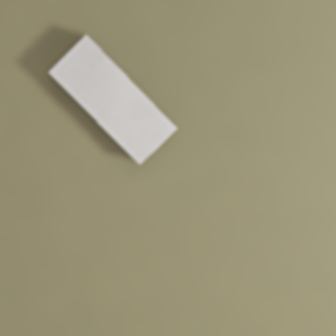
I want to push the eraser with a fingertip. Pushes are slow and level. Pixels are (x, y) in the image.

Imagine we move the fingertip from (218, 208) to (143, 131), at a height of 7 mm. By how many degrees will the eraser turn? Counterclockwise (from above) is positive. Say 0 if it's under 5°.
0
